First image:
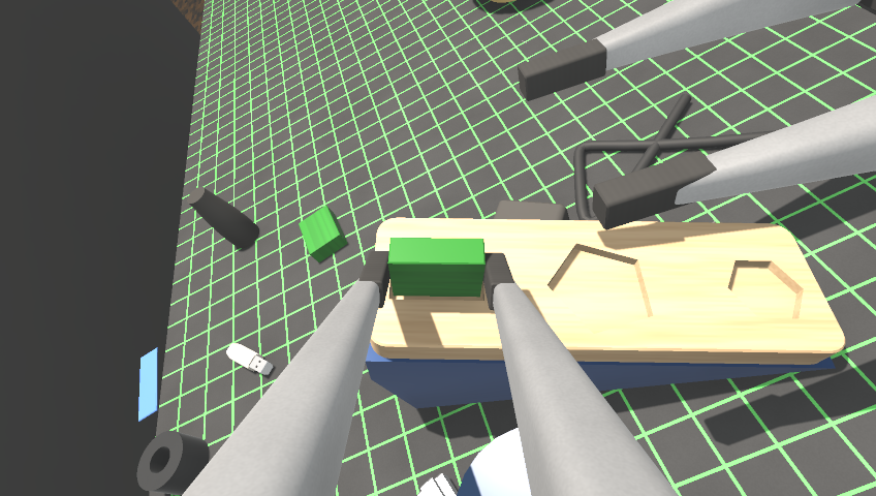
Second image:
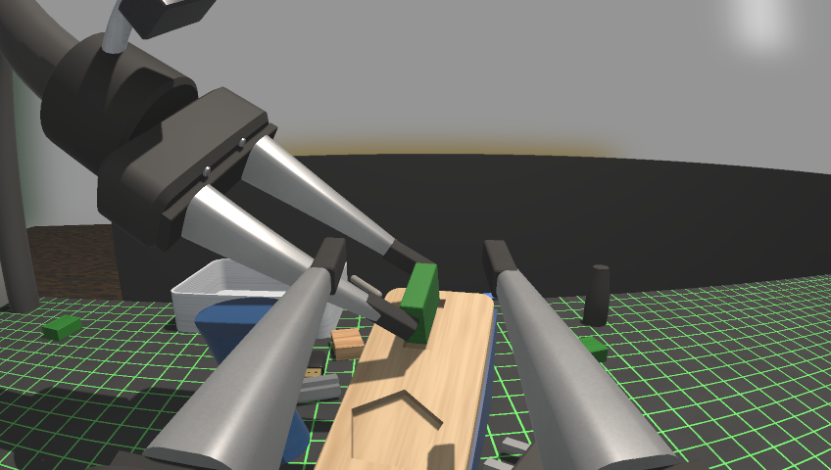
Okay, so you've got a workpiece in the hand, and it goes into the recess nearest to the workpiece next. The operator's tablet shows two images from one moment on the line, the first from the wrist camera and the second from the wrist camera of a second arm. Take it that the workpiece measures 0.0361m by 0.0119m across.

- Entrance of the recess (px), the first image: [436, 283]
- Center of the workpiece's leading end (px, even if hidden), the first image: [436, 284]
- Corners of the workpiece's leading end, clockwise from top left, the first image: [396, 272], [477, 273], [478, 296], [394, 295]
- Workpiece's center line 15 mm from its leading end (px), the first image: [436, 265]
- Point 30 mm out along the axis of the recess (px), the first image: [437, 243]
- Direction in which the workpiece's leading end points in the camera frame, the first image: [0.00, 0.56, 0.83]
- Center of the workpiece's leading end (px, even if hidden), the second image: [423, 320]
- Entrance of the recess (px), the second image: [425, 322]
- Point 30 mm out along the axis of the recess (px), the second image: [420, 280]
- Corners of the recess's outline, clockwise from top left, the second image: [419, 297], [445, 299], [432, 350], [402, 347]
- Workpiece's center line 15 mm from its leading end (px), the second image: [420, 300]
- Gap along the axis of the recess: 1.2 mm
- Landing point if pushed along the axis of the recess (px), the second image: [423, 322]
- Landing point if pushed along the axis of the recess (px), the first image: [436, 285]
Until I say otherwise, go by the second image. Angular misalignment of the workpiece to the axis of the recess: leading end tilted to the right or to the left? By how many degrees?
0°
